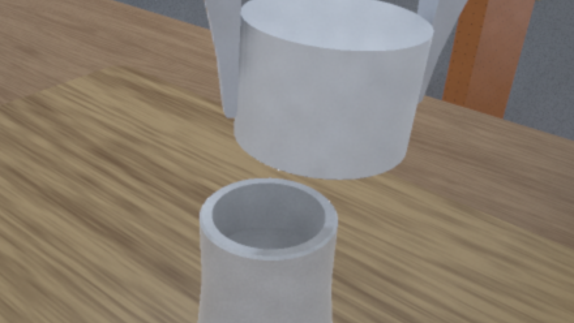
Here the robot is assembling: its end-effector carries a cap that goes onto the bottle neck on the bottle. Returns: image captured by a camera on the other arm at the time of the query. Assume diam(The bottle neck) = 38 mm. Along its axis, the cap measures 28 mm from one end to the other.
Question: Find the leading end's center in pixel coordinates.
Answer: x=319, y=136
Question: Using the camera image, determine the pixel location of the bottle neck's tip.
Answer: x=268, y=213
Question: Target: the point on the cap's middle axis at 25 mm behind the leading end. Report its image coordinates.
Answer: x=334, y=33
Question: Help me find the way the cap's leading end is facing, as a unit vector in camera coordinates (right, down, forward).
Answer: [-0.07, 0.83, 0.55]
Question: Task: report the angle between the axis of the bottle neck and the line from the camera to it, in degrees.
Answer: 54 degrees
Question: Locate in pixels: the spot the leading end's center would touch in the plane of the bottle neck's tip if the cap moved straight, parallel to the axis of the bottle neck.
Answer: x=311, y=229
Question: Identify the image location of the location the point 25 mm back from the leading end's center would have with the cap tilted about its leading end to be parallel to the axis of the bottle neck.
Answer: x=328, y=34
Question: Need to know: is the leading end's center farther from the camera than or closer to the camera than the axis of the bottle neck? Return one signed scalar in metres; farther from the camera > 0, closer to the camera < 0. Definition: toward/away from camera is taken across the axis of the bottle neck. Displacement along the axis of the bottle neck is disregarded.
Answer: -0.006
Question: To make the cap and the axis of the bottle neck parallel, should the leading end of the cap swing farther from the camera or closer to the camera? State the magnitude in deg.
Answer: farther, 2 degrees
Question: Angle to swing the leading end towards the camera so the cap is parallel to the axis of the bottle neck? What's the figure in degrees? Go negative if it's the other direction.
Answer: -2
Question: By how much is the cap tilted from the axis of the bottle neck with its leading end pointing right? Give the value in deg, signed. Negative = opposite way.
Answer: -3
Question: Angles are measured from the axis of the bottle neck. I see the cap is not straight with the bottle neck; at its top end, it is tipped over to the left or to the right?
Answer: It is tipped to the right.
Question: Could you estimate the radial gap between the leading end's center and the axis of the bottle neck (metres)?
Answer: 0.013 m
